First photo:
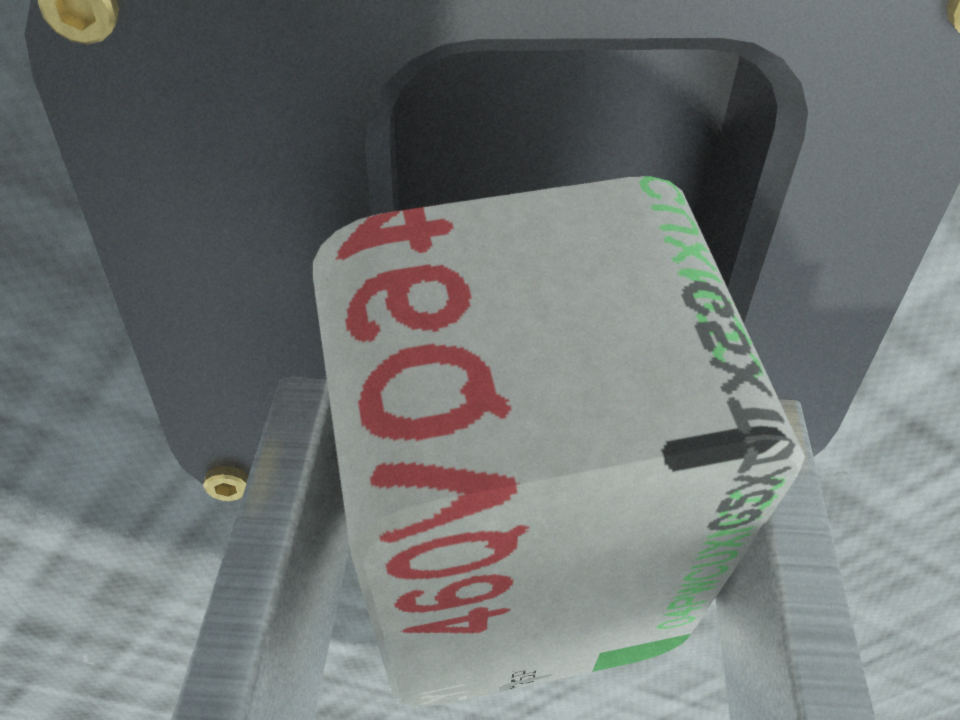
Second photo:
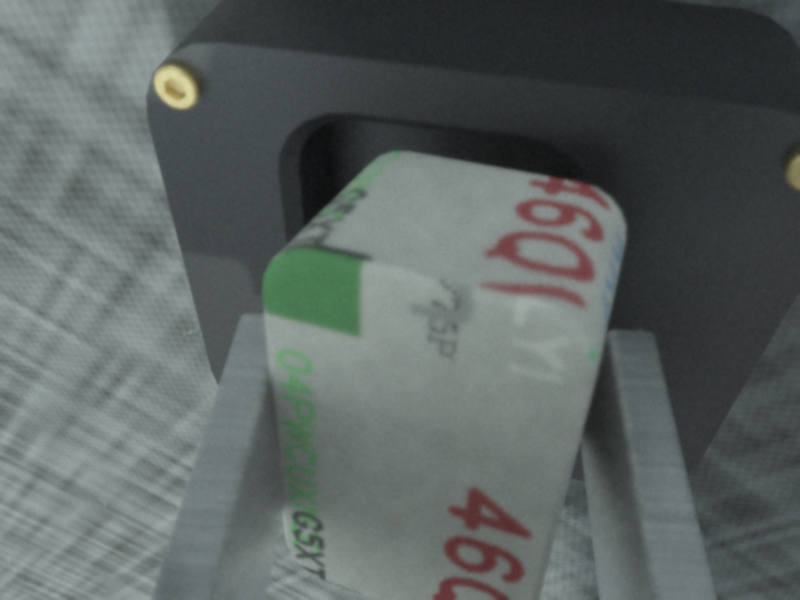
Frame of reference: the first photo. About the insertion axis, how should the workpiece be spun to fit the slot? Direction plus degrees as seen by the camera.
CW 2°

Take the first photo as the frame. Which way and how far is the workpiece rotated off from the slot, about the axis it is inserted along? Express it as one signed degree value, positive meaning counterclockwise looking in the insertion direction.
+2°

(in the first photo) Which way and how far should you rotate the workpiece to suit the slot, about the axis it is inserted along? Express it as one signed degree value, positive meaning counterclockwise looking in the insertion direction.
-2°

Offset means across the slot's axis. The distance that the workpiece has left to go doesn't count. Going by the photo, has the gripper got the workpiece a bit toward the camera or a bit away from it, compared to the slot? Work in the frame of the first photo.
A bit away from the camera, 0.8 mm.

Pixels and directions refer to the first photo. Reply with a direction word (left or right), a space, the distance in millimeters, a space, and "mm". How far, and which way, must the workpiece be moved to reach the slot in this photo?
right 7.8 mm

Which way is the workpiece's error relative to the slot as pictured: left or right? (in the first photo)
Left

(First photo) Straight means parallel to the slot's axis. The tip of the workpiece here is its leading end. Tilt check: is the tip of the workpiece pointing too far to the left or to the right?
left

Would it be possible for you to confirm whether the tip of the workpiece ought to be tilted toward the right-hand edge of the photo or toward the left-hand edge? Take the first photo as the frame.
It ought to be tilted toward the right-hand edge.

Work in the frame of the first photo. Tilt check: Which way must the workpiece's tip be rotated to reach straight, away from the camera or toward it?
The tip must be rotated 11° away from the camera.

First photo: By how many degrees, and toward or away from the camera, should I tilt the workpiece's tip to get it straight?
11 degrees, away from the camera.

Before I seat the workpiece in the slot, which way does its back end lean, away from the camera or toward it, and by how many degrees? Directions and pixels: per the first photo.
Away from the camera, by 11 degrees.
